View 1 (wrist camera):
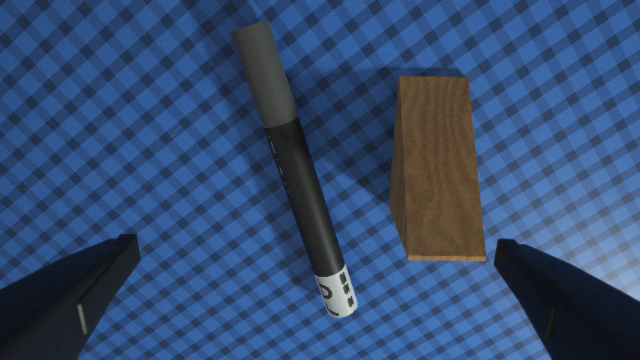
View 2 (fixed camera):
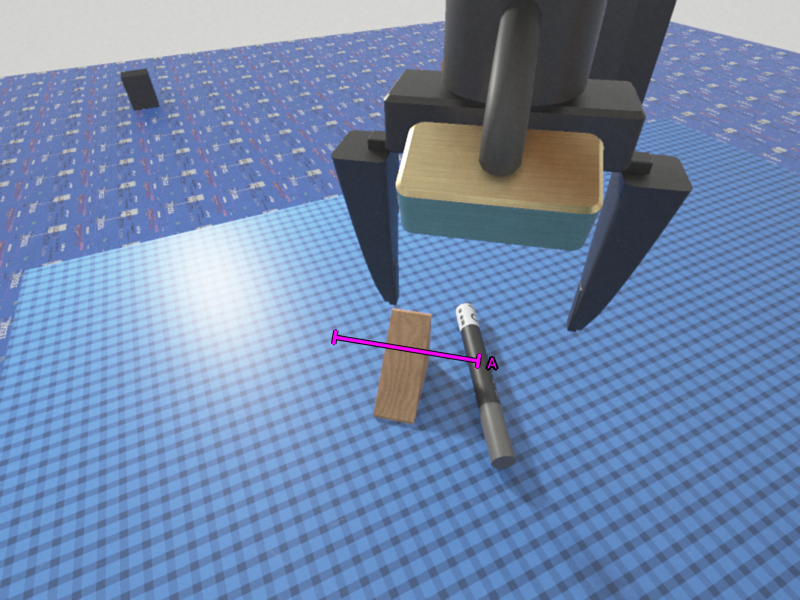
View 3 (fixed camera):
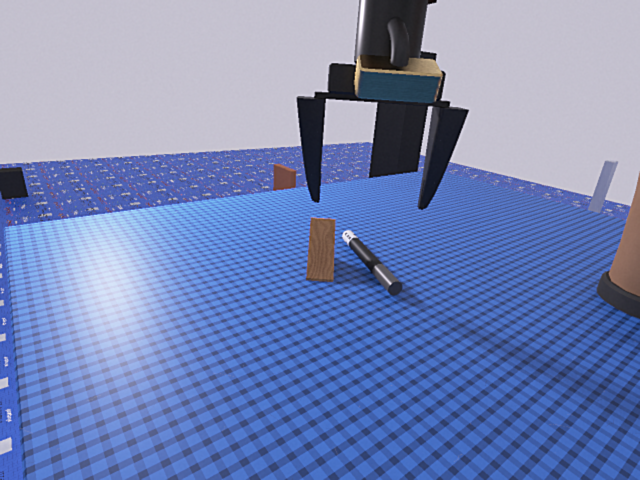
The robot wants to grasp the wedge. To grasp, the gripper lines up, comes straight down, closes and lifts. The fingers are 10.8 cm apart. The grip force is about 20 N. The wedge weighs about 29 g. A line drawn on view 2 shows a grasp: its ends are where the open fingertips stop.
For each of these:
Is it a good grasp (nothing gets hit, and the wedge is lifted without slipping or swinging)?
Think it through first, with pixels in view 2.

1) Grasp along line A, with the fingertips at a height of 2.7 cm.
Open fingertips: [334, 337] and [478, 360]
Way in: clear.
The fingers overlap it by 1.3 cm from their tips.
Width at the pads: 2.8 cm
Once gripped, the pads press on it head-on.
Weight: about 29 g
Center of mass: [405, 362], 0.4 cm horizontally from the middle of where it's gripped
The pads can hold that.
Answer: Yes
